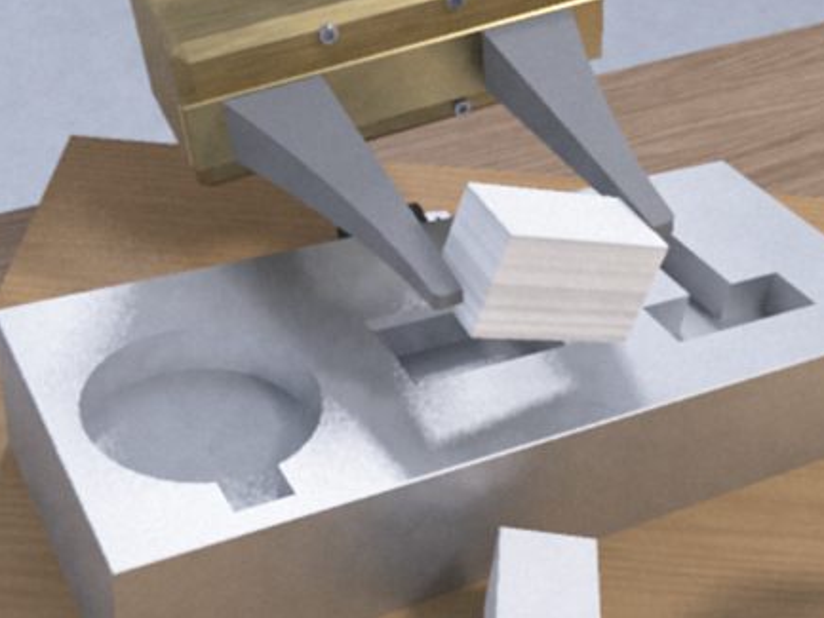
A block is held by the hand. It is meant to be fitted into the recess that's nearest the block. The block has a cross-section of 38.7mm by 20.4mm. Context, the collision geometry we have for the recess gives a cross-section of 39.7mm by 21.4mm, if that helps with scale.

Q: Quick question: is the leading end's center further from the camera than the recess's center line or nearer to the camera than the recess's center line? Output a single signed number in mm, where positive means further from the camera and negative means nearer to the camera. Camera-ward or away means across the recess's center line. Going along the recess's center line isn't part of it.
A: -15.6
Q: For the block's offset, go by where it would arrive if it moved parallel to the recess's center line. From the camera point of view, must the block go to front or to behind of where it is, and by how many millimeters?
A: To behind, 15.6 mm
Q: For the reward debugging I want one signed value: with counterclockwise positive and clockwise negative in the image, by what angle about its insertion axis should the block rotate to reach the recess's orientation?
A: 6°
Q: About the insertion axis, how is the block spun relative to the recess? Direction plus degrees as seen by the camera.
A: CW 6°
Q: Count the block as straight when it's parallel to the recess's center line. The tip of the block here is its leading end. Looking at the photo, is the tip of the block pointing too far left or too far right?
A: It's pointing too far left.
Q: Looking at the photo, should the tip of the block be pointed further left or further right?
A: It should be pointed further right.
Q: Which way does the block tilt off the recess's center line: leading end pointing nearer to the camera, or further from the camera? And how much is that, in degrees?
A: 8° nearer
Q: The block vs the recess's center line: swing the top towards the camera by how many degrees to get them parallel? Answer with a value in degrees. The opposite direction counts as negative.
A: +8
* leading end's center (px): (528, 313)
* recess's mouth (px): (472, 331)
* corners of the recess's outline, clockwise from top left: (375, 324), (519, 289), (568, 338), (419, 378)
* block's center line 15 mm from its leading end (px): (552, 253)
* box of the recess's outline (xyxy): [375, 289, 568, 378]
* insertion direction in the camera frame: [-0.10, 0.81, 0.58]
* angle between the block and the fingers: 89°
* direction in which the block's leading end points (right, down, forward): [-0.30, 0.83, 0.47]
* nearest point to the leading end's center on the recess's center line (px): (482, 265)
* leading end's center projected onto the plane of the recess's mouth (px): (516, 380)
